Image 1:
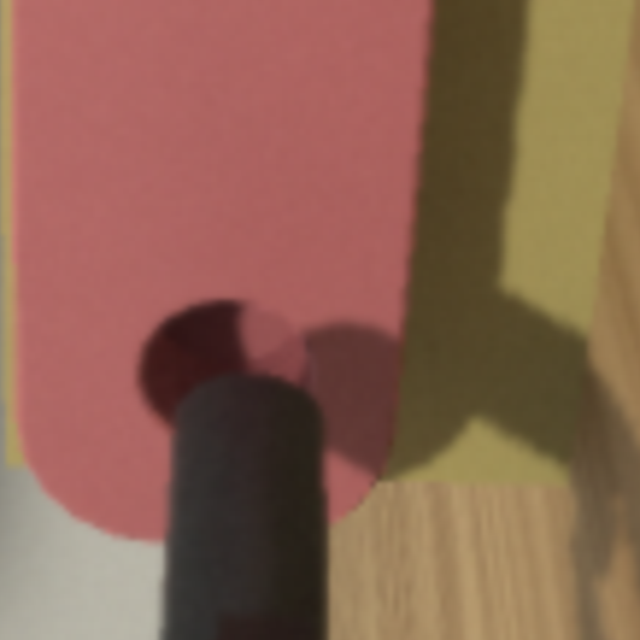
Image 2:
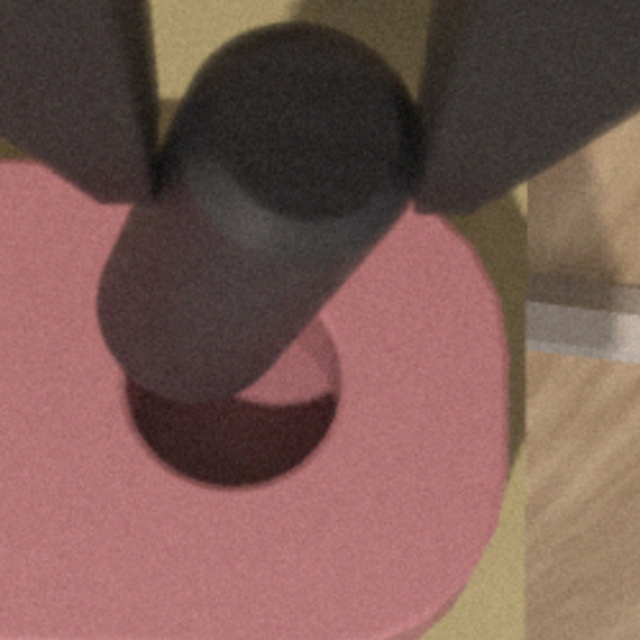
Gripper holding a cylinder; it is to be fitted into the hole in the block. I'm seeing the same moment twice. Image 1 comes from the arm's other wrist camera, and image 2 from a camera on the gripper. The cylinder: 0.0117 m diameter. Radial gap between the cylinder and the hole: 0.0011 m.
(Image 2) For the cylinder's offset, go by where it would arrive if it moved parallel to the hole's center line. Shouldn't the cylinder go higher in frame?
No
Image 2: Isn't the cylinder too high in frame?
Yes
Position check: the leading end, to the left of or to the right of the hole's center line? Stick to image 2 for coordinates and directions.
Left
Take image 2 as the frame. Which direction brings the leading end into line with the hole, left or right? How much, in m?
Right, 0.0025 m
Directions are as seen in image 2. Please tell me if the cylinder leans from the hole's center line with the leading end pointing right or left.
Left
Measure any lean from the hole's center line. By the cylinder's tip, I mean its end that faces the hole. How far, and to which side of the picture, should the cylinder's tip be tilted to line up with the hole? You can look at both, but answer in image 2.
10° to the right
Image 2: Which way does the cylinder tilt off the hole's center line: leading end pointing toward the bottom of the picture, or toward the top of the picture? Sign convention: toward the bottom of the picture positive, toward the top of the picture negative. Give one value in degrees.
0
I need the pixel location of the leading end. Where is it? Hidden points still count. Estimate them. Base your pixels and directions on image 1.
(249, 415)
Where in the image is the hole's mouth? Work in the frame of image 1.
(225, 376)
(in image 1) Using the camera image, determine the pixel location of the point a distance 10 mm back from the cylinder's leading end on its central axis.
(247, 508)
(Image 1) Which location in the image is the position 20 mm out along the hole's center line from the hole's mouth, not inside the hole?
(222, 521)
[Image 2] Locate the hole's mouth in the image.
(233, 378)
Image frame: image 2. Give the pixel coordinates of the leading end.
(190, 312)
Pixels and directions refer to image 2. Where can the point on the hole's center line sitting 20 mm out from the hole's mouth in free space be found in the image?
(229, 300)
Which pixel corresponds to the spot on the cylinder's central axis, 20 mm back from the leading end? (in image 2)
(248, 223)
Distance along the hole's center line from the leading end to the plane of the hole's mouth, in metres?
0.0096 m
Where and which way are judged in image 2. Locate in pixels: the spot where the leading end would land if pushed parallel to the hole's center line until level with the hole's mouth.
(194, 348)
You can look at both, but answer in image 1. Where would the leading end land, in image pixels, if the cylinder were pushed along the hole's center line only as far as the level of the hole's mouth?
(250, 350)
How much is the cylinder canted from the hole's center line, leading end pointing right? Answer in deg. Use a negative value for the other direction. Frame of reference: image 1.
0
